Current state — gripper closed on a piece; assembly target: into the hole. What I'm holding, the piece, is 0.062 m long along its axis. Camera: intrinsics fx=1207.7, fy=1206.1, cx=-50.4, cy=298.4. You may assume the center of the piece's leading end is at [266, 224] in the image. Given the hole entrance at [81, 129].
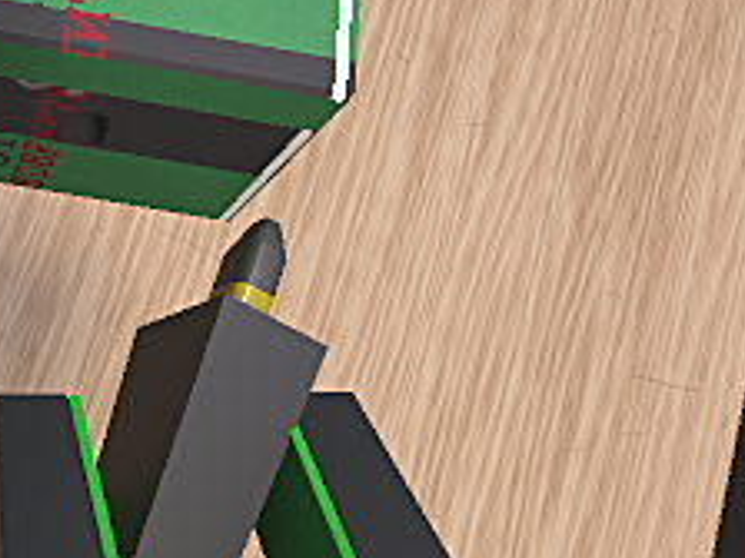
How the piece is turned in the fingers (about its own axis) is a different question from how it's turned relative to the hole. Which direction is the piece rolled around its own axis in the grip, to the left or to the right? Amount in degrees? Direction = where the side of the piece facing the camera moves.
right, 12 degrees
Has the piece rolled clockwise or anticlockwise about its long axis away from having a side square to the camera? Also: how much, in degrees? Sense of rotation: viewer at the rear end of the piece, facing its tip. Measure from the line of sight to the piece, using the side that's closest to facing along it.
clockwise, 24 degrees
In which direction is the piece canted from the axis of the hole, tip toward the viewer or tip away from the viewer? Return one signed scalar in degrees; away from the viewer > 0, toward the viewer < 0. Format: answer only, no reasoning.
4
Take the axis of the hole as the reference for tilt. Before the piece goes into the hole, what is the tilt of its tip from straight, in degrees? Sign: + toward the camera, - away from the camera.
-4°
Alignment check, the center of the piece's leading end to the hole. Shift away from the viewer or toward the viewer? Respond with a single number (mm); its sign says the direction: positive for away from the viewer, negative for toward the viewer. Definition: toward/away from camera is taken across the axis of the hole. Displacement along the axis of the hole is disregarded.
-19
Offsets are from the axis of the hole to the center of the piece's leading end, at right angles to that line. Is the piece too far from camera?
Yes
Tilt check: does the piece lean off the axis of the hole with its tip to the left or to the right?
right
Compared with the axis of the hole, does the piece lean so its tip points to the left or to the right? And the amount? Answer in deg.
right, 14 degrees
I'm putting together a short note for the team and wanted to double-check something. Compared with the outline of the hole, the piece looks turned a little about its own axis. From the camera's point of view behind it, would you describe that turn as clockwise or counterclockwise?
Clockwise
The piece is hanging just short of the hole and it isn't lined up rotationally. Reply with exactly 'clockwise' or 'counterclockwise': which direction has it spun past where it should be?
clockwise
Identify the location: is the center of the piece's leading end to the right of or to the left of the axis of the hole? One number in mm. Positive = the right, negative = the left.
20
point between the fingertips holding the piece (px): [163, 445]
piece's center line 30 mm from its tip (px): [180, 467]
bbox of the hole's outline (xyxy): [52, 111, 112, 147]
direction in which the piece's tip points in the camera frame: [0.38, -0.88, 0.29]
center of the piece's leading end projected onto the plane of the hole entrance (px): [267, 213]
